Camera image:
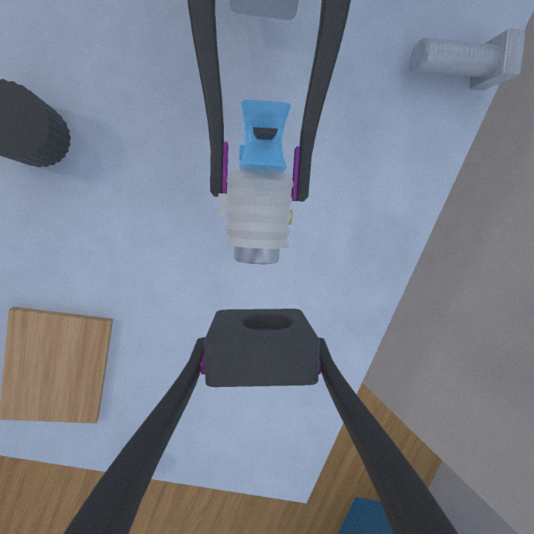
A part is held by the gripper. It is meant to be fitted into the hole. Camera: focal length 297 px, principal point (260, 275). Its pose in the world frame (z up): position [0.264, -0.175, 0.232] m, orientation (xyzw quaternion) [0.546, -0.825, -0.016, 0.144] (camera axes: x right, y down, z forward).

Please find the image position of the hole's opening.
(267, 321)
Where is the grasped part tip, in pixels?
(256, 260)
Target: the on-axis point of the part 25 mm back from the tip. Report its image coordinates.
(259, 202)
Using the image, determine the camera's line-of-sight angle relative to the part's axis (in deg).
82
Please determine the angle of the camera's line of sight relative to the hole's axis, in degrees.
73
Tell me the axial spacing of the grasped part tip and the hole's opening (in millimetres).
25
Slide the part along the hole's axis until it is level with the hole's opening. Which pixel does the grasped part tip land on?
(256, 316)
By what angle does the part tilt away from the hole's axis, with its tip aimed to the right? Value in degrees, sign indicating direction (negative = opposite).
-3
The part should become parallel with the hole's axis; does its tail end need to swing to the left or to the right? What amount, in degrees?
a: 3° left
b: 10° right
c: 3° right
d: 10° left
a
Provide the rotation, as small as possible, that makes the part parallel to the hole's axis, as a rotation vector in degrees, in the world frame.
[1, 3, 3]
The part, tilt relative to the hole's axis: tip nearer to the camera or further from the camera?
Further
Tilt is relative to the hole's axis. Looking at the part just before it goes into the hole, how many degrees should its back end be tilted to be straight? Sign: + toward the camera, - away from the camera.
-2°
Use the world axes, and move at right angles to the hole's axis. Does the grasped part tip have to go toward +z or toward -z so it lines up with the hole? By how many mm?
8 mm +z
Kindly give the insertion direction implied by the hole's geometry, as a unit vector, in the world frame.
[-0.93, 0.37, 0.04]
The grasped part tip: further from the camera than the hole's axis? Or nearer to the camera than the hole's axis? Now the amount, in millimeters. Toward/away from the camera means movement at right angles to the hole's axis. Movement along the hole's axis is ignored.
8 mm further
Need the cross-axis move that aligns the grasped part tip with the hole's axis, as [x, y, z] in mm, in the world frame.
[-0.8, -2.8, 8.5]
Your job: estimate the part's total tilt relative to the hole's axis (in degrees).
4
